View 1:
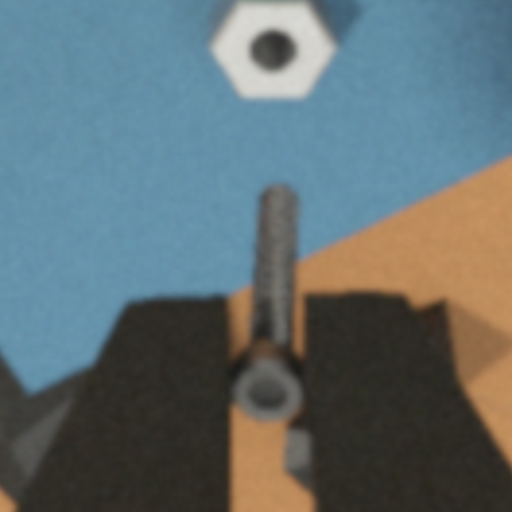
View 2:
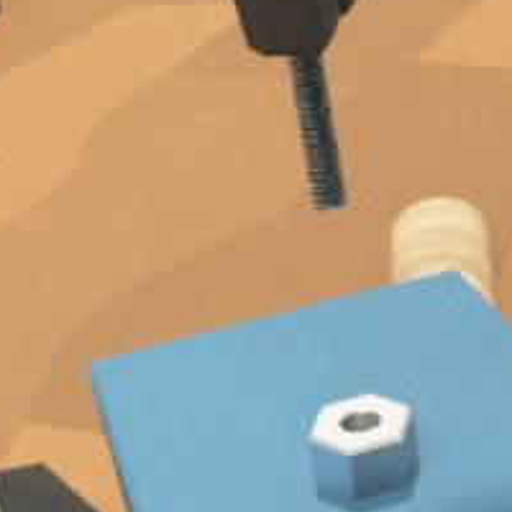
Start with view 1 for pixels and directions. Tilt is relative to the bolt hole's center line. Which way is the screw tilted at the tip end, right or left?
Right
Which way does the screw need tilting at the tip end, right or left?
Left
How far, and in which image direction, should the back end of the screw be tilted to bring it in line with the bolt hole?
4° to the right
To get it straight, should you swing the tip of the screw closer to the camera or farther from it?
farther
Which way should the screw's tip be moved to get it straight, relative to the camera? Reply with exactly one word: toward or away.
away
